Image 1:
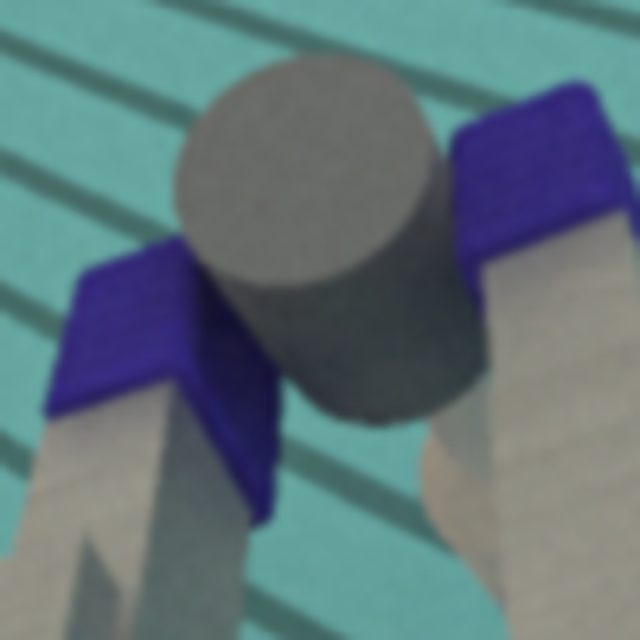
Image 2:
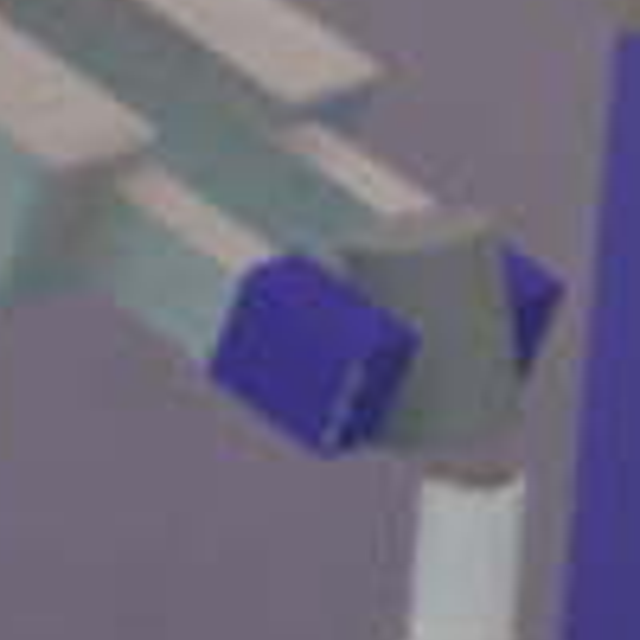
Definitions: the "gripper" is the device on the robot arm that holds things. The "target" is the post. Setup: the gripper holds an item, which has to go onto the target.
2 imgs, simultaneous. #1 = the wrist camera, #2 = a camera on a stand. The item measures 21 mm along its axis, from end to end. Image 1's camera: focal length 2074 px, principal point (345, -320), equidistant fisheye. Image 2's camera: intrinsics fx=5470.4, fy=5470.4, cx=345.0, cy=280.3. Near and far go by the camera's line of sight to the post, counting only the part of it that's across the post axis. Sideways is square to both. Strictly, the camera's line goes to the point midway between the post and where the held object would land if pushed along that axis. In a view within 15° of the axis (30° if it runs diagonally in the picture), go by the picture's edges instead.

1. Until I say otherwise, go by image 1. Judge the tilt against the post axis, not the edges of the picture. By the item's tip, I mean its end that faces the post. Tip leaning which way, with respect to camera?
Away from the camera.
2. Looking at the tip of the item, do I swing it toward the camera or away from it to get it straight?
Toward
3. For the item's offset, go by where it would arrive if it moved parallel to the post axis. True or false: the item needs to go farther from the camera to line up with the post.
True
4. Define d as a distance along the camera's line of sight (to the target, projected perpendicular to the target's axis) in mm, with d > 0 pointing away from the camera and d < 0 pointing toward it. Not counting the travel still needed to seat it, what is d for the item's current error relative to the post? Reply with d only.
-4.2
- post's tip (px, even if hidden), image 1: (420, 290)
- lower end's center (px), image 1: (392, 321)
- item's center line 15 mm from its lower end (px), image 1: (329, 215)
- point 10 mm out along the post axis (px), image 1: (364, 206)
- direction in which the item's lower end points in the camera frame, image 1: [0.28, 0.68, 0.68]
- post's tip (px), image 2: (473, 475)
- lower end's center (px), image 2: (444, 429)
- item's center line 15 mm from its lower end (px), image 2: (425, 289)
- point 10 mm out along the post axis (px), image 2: (481, 382)
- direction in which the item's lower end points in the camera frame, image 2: [0.13, 0.96, 0.24]
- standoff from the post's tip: 3.5 mm
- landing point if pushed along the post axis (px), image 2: (442, 462)
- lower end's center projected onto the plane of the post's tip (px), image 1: (411, 349)
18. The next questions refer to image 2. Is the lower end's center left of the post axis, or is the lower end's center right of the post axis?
left
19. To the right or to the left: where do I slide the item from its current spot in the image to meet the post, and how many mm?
To the right, 3.3 mm
